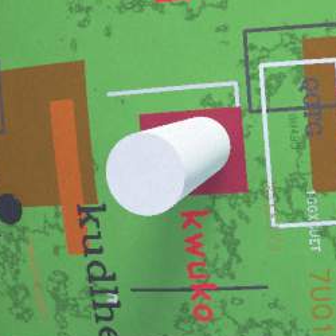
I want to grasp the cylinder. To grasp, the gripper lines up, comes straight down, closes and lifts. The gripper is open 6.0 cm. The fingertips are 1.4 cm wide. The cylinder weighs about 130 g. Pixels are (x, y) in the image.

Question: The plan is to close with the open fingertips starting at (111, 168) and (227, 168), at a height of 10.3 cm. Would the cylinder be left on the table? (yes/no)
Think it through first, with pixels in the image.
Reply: Way in: clear.
The fingers overlap it by 1.5 cm from their tips.
Width at the pads: 4.0 cm
Once gripped, the pads press on it head-on.
Weight: about 130 g
Center of mass: (177, 158), 0.1 cm horizontally from the middle of where it's gripped
The pads can hold that.
Answer: no
